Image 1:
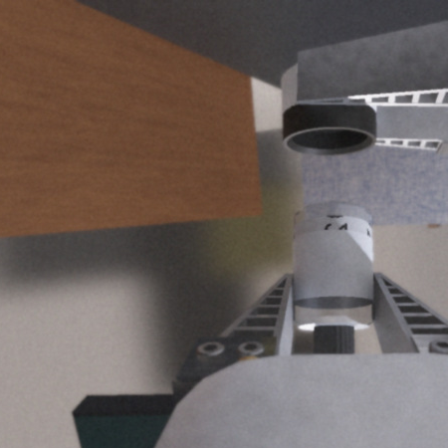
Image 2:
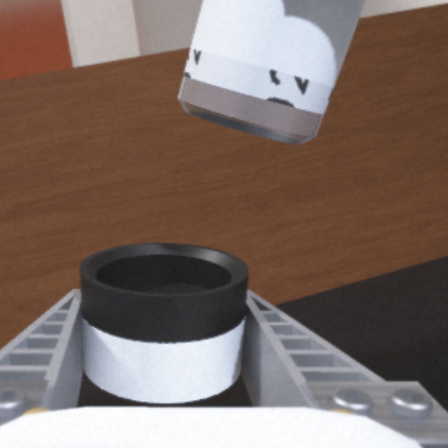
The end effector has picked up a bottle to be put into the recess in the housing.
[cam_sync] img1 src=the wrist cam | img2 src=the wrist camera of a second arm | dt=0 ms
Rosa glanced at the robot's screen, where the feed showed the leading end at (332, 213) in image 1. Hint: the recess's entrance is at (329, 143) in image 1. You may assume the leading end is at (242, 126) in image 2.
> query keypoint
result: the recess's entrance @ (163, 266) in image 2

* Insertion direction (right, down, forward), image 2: [0.00, 0.92, 0.39]

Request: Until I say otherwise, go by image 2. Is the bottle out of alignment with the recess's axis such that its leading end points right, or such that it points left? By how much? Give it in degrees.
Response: 14° left

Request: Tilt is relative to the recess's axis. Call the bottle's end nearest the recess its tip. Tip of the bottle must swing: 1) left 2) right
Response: 2
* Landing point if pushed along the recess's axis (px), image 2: (232, 269)
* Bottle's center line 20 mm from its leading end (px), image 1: (332, 267)
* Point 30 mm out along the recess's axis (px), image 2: (166, 124)

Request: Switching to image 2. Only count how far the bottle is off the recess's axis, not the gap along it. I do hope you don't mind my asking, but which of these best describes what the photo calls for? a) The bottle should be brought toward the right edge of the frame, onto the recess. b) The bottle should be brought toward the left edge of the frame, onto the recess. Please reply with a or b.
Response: b
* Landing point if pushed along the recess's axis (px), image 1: (330, 130)
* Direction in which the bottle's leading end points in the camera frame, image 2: [-0.24, 0.88, 0.40]

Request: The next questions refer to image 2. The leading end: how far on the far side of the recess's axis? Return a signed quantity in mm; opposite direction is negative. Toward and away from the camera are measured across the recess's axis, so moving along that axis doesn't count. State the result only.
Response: -0.3
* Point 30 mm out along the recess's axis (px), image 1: (331, 219)
